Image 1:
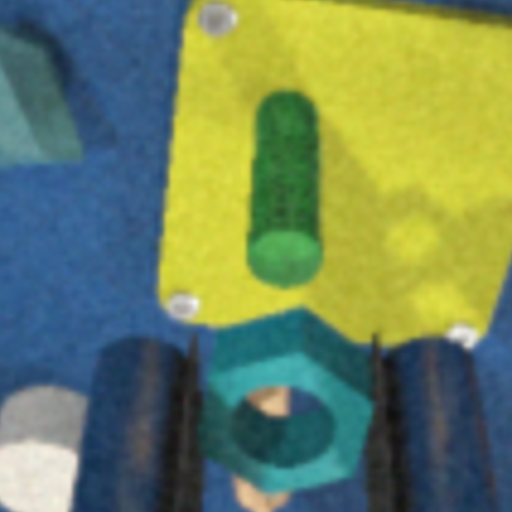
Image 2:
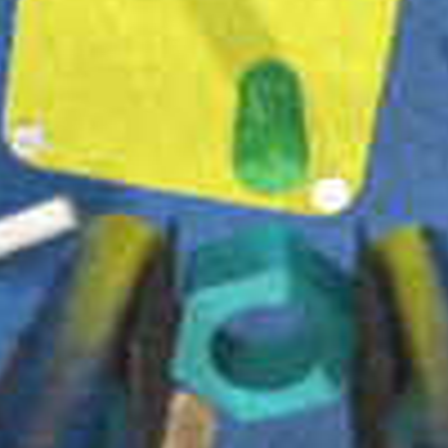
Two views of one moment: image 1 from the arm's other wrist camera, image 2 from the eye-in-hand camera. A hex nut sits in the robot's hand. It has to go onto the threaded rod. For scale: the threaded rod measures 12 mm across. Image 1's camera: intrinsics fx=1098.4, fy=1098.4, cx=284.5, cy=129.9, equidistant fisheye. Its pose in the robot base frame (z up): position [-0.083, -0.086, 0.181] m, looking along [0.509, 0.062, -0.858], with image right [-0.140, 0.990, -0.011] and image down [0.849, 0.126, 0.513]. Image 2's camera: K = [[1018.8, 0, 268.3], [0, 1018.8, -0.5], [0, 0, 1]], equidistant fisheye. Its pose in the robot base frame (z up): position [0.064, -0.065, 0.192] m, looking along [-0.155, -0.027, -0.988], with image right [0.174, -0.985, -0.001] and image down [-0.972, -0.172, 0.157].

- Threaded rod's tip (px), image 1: (284, 260)
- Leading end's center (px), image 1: (287, 377)
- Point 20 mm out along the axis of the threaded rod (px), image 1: (282, 349)
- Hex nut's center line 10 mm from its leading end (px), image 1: (282, 426)
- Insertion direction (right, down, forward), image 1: [0.01, -0.51, 0.86]
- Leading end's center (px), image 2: (262, 299)
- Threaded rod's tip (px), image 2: (269, 160)
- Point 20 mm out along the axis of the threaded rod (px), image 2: (270, 208)
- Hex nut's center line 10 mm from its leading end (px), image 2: (264, 348)
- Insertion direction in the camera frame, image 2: [0.00, -0.16, 0.99]
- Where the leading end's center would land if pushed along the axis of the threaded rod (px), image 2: (263, 203)
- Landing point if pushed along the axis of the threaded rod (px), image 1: (289, 224)
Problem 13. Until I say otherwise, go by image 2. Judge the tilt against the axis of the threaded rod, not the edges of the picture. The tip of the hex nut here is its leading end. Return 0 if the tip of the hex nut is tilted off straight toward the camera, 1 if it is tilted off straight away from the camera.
0
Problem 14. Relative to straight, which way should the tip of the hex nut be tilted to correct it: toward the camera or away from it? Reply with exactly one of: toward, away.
away
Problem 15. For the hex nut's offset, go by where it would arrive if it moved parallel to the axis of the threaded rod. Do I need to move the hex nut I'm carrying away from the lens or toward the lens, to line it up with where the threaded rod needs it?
I need to move it toward the lens.
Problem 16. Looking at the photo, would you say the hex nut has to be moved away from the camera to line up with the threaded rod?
No
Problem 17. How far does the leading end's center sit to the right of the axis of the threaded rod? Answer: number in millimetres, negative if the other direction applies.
-0.9
